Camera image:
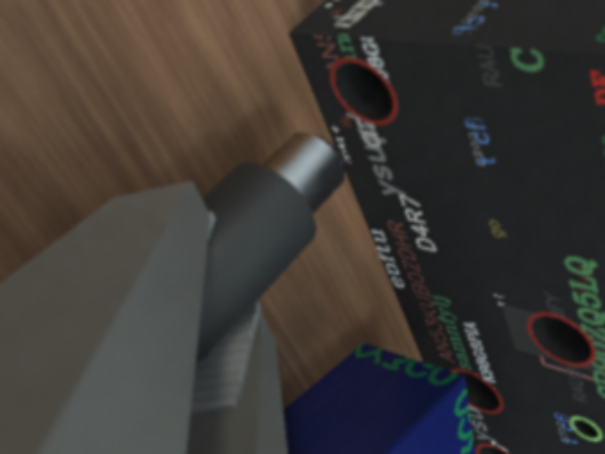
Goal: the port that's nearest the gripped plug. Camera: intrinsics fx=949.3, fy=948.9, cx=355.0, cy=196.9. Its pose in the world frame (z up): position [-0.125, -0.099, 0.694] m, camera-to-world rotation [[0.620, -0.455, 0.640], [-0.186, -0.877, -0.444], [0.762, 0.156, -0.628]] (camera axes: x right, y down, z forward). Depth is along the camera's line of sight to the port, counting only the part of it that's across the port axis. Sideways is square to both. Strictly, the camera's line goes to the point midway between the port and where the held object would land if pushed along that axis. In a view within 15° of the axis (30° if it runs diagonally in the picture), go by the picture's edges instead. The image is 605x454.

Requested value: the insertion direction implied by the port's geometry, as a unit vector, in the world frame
[0.98, 0.21, 0.00]

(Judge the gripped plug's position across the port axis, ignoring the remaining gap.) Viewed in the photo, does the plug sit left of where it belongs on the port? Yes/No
No

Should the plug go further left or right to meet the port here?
left

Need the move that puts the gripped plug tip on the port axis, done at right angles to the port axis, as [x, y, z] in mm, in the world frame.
[-0.7, 3.4, 0.3]

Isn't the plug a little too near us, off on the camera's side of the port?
No
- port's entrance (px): x=363, y=91
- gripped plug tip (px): x=322, y=154
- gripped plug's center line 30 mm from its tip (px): x=211, y=267
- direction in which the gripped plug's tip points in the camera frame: [0.57, -0.62, 0.54]
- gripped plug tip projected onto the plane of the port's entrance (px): x=368, y=107
